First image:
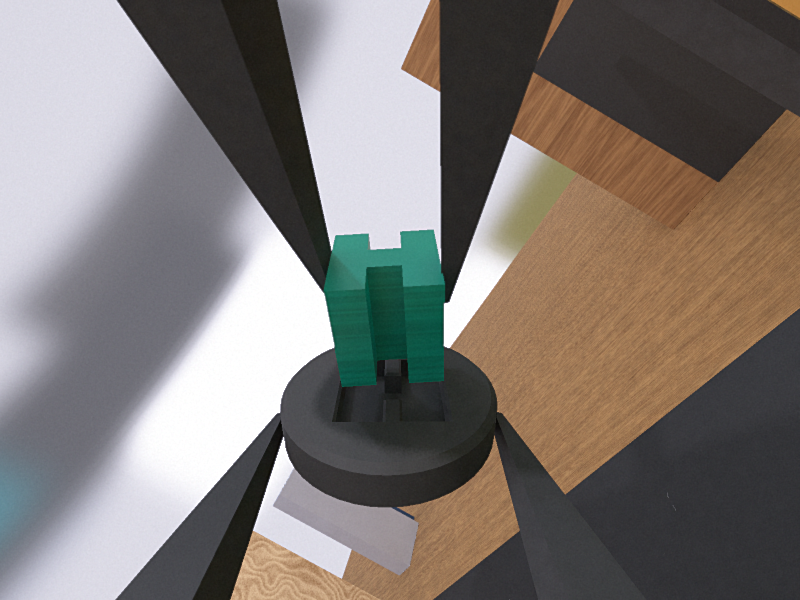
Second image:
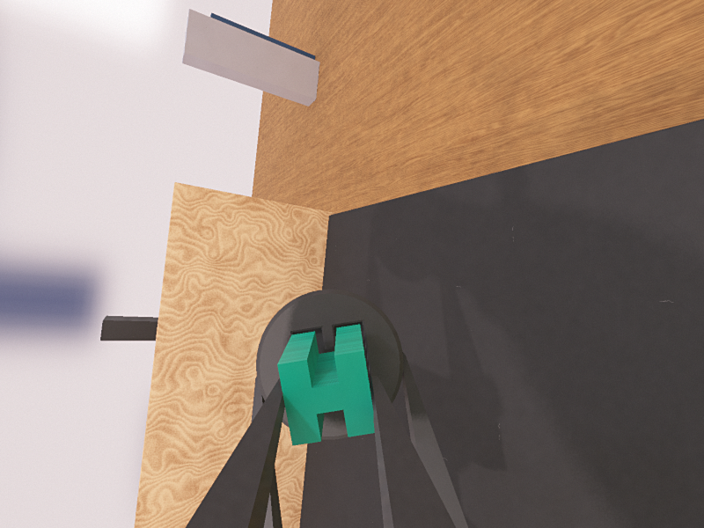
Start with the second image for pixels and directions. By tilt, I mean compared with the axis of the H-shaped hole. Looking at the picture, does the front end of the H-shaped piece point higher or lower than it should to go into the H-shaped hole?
higher
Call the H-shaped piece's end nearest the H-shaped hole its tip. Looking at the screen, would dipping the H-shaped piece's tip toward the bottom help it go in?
Yes
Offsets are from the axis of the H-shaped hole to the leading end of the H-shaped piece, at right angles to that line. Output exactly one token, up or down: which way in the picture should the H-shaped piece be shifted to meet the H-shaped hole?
down
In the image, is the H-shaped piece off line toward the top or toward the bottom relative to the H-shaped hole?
Toward the top
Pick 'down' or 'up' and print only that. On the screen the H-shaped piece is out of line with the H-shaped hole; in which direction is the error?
up
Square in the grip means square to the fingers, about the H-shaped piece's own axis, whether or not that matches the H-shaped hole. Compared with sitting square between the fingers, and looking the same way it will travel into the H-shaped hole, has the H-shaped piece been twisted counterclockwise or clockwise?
counterclockwise
